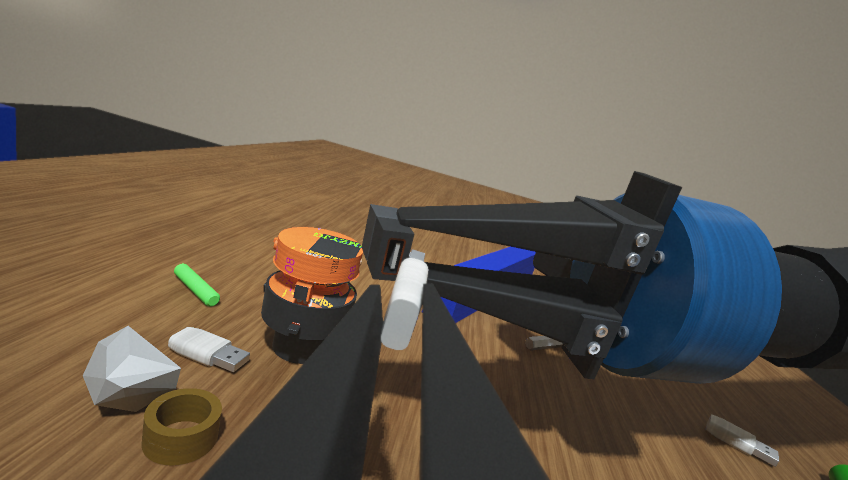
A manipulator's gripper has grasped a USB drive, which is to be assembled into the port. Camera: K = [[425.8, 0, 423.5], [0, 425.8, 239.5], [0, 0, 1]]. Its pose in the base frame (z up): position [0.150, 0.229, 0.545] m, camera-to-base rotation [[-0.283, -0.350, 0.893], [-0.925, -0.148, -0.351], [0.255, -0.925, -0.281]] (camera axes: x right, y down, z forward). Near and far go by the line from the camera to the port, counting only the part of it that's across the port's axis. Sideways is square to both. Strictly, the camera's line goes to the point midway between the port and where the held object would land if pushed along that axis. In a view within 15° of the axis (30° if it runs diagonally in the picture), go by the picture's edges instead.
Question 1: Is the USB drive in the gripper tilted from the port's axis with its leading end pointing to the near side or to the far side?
far side

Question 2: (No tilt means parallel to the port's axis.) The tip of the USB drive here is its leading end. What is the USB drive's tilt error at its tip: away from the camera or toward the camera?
The tip is off by 12° away from the camera.

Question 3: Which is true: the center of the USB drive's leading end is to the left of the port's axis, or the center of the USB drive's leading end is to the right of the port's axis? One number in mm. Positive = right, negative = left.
4

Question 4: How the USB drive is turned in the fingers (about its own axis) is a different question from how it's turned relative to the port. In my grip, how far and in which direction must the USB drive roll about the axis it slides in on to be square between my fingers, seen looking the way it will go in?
18° counterclockwise

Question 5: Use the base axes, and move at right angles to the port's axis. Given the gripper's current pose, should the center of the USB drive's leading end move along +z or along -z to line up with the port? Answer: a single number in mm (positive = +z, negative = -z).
-2

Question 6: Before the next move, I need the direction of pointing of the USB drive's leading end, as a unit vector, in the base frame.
[0.94, -0.35, 0.06]

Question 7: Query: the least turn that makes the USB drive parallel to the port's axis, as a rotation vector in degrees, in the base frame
[-1, 1, 20]

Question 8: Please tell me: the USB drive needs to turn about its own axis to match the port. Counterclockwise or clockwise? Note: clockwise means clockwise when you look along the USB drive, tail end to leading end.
counterclockwise

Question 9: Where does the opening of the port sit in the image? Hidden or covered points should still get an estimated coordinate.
[393, 256]

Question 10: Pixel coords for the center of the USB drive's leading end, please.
[413, 267]

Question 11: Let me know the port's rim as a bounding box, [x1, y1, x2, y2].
[382, 239, 404, 273]

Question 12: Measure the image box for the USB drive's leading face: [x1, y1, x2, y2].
[401, 248, 425, 285]

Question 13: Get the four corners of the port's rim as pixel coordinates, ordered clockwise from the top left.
[390, 239], [404, 241], [396, 273], [382, 272]

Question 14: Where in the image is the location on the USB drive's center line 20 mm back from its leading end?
[406, 295]

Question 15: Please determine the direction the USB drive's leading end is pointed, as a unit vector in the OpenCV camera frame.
[0.07, -0.33, 0.94]

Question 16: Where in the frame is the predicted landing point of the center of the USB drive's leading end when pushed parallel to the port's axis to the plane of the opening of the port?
[405, 253]

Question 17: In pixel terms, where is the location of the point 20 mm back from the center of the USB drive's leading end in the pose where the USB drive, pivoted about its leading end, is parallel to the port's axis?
[431, 299]

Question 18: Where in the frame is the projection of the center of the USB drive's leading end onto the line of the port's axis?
[400, 270]

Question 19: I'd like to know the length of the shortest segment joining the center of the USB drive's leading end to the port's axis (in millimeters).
4 mm
